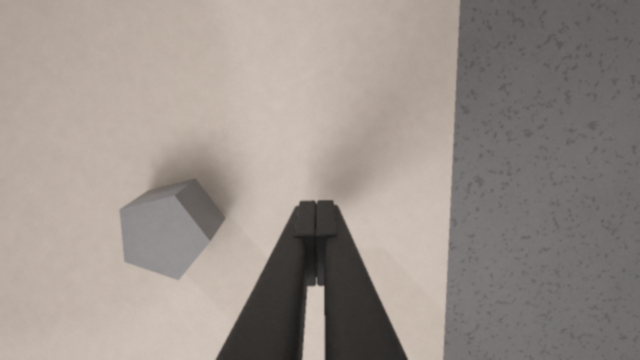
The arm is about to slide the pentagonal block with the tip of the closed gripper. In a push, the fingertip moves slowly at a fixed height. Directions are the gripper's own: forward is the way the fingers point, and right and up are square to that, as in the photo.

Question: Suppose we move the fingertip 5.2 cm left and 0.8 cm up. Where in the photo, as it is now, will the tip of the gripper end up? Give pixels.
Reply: (184, 205)

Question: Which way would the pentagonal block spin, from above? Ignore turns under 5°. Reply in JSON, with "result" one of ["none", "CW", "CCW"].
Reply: {"result": "CCW"}

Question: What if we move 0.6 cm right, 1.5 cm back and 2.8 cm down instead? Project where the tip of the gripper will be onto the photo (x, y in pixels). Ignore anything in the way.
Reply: (335, 304)

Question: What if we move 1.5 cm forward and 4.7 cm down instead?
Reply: (320, 301)
